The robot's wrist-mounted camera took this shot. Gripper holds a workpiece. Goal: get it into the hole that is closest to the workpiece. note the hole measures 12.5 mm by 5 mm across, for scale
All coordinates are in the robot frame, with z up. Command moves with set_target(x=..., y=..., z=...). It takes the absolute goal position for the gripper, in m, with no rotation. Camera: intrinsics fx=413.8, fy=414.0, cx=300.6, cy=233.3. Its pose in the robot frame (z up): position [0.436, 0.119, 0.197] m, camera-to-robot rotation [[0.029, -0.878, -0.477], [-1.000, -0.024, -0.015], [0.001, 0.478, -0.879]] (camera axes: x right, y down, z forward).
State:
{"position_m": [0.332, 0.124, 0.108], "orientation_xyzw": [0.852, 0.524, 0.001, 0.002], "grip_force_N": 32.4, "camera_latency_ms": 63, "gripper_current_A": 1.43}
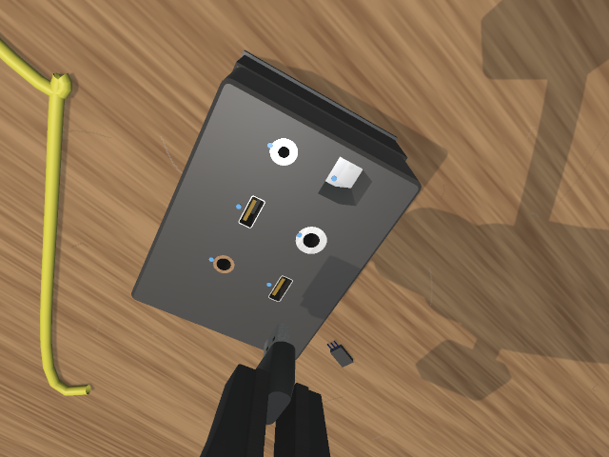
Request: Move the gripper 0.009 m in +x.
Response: set_target(x=0.341, y=0.124, z=0.108)

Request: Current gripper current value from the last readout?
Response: 1.43 A

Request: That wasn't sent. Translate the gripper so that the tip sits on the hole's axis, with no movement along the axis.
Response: set_target(x=0.332, y=0.124, z=0.108)
